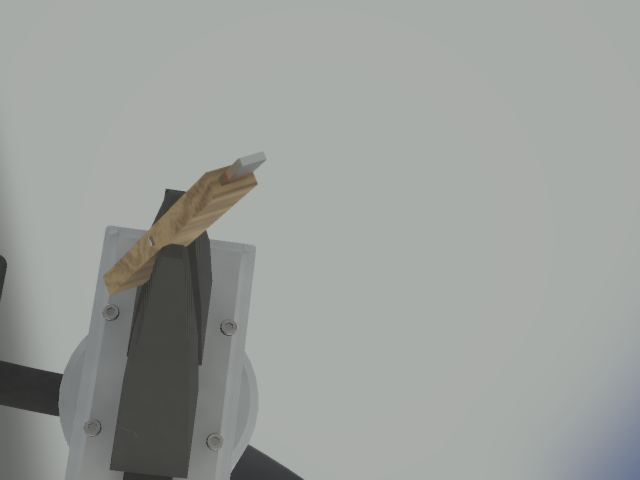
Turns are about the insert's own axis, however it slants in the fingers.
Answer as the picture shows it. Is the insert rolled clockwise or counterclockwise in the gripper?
Counterclockwise

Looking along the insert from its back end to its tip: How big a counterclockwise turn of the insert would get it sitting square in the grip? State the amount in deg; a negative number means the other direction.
31
